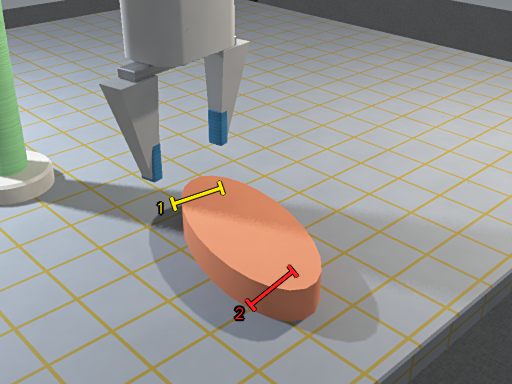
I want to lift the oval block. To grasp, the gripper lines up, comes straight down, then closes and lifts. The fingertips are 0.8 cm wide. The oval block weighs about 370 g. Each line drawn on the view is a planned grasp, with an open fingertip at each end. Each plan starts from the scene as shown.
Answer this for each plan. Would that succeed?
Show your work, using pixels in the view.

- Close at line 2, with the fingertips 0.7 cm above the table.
Open fingertips: [250, 305] and [292, 271]
Way in: a finger hits the oval block at [298, 250].
Answer: No.

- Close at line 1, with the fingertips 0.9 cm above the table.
Open fingertips: [173, 203] and [221, 187]
Way in: clear.
The fingers overlap it by 2.1 cm from their tips.
They meet a corner or a slope.
That's too steep for friction to hold.
Answer: No.
